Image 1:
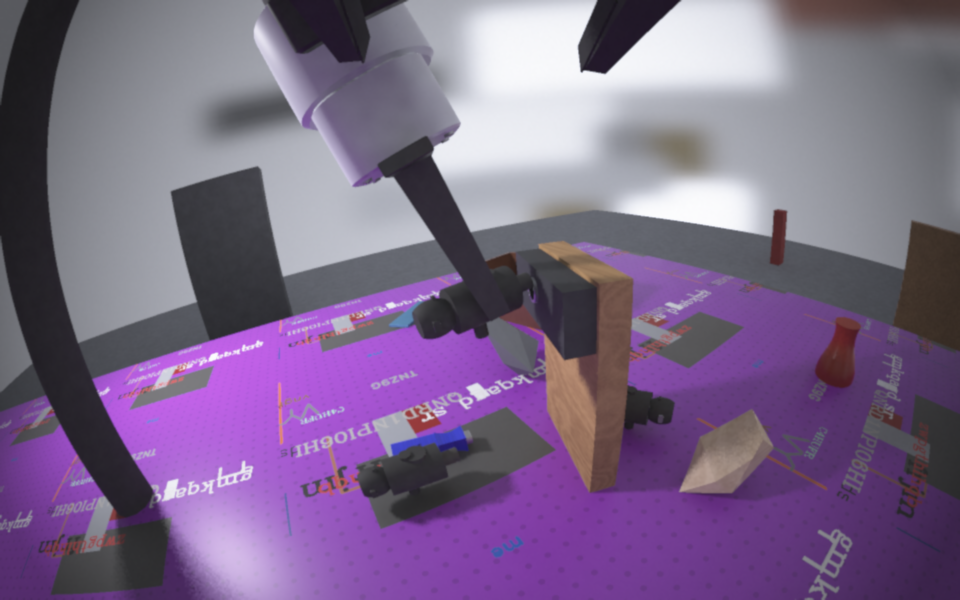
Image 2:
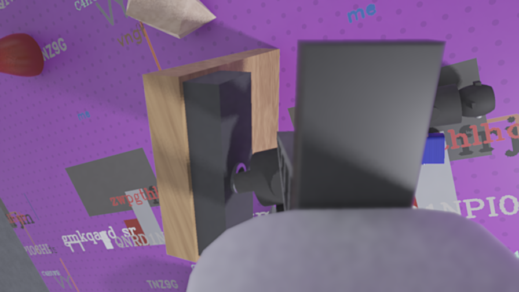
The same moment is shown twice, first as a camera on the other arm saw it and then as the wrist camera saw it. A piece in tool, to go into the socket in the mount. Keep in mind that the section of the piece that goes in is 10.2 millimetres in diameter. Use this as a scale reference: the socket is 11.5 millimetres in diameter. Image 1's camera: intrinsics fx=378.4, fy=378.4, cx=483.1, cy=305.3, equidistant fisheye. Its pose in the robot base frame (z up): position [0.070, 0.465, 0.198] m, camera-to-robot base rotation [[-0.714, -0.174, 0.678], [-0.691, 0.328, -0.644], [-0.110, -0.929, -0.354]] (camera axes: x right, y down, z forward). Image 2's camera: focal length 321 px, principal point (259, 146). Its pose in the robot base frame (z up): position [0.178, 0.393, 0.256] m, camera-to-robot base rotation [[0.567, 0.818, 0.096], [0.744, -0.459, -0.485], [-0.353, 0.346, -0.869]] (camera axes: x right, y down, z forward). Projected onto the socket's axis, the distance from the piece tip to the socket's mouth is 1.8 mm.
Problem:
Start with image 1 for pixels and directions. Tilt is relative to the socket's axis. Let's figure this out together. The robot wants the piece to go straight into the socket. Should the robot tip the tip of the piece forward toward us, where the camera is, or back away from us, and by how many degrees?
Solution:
Forward toward us, 15 degrees.
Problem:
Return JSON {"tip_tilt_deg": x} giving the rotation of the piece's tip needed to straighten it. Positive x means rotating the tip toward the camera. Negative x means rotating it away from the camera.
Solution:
{"tip_tilt_deg": 15}
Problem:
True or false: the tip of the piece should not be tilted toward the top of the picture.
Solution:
True
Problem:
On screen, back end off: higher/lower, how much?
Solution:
Lower, 12°
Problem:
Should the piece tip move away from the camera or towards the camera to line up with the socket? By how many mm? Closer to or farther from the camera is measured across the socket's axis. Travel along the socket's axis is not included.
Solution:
2.8 mm away
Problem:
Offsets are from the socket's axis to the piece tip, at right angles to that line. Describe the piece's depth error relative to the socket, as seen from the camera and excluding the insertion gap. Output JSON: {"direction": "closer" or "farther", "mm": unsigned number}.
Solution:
{"direction": "closer", "mm": 2.8}
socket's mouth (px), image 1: (531, 290)
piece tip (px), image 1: (527, 280)
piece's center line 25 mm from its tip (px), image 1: (490, 295)
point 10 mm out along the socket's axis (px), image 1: (514, 293)
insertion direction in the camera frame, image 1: [0.98, -0.16, 0.11]
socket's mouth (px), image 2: (240, 177)
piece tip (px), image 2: (238, 183)
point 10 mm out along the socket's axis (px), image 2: (259, 181)
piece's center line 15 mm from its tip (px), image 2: (267, 177)
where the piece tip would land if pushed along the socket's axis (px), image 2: (234, 182)
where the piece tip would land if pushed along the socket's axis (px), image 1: (530, 279)
